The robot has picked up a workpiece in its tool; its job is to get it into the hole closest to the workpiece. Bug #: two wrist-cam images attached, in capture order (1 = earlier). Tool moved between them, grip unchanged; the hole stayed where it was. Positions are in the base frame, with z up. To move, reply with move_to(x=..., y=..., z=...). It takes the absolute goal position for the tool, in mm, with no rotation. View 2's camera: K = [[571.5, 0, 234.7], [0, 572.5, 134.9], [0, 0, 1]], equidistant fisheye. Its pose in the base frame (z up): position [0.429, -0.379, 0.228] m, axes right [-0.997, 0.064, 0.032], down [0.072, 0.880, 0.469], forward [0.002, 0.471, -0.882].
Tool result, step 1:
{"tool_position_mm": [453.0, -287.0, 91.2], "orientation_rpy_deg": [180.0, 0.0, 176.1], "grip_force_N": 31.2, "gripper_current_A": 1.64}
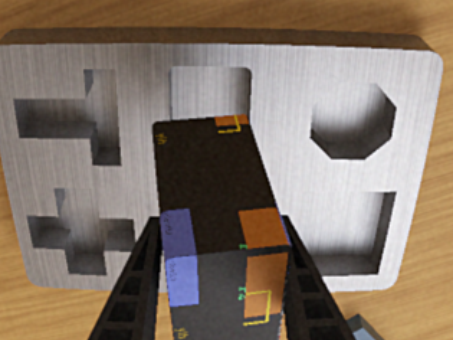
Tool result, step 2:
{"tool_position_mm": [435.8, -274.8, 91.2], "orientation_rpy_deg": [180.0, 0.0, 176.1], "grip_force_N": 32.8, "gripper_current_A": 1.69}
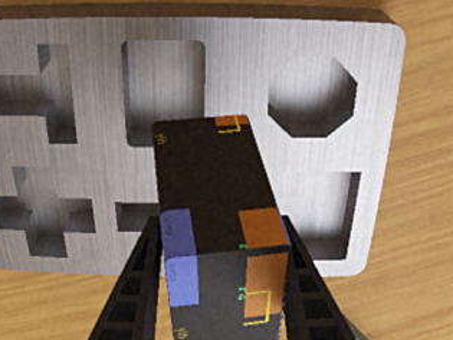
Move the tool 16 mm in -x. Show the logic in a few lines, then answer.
Now at [435.8, -274.8, 91.2]
Move by [-16.0, 0.0, 0.0]
x: 435.8 - 16.0 = 419.8
y: -274.8 + 0.0 = -274.8
z: 91.2 + 0.0 = 91.2
Answer: move_to(x=419.8, y=-274.8, z=91.2)
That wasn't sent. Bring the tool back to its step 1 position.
move_to(x=453.0, y=-287.0, z=91.2)
